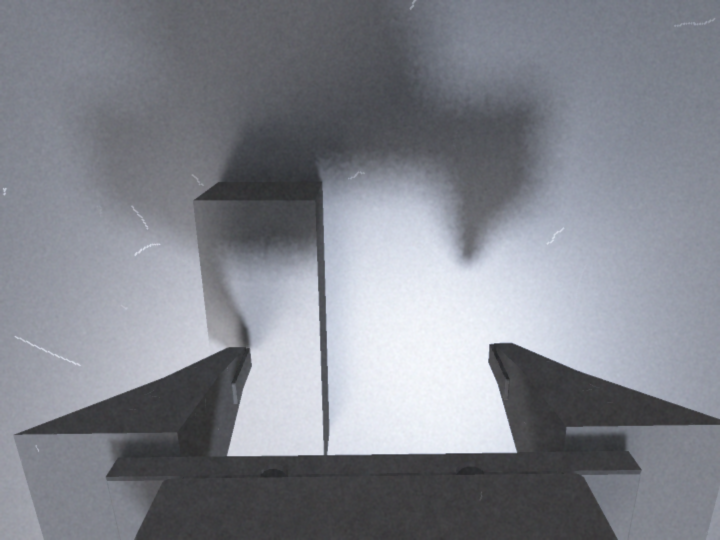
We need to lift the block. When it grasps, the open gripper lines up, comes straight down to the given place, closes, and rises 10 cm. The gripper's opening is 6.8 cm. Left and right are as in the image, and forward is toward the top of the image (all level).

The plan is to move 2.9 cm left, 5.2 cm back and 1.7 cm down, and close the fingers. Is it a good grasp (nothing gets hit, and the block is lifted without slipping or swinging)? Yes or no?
Yes

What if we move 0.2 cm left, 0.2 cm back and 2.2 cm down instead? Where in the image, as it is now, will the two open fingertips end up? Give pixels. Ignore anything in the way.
(257, 328) and (465, 324)

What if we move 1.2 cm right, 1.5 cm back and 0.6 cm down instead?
(296, 389) and (517, 385)

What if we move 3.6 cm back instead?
(259, 458) and (478, 455)

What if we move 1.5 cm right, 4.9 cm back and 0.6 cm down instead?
(311, 479) and (518, 476)

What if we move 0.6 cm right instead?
(272, 356) and (510, 353)

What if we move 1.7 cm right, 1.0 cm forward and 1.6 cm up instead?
(304, 352) and (574, 347)
